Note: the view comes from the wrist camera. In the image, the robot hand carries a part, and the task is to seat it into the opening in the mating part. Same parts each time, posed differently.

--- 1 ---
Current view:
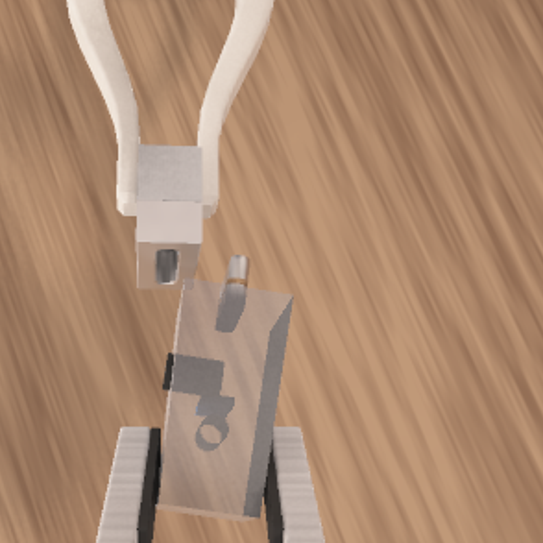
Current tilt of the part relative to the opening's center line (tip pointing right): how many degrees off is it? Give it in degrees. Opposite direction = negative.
8
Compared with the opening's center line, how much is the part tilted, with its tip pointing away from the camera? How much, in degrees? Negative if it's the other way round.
1

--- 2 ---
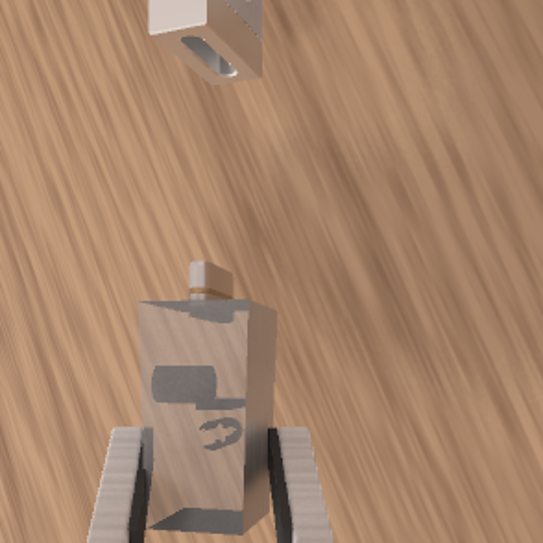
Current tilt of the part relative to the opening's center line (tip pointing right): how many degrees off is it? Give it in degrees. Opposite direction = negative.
0
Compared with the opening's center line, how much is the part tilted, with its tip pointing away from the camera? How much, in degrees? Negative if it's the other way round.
0

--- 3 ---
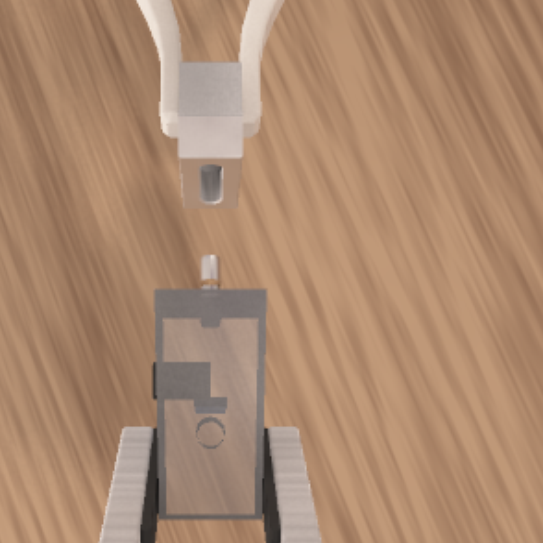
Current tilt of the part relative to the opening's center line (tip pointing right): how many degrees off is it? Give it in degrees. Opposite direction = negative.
0
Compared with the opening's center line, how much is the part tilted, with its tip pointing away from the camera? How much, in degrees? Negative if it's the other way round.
0
